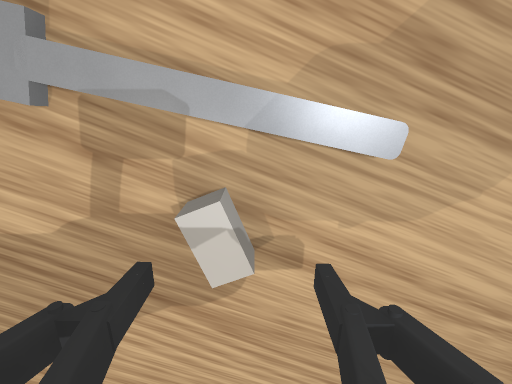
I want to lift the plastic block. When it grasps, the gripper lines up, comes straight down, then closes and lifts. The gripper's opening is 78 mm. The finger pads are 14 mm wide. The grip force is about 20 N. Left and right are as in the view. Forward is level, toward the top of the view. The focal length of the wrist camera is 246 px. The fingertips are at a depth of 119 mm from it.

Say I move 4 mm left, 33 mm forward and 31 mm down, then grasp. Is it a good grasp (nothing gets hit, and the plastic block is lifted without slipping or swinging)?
No.
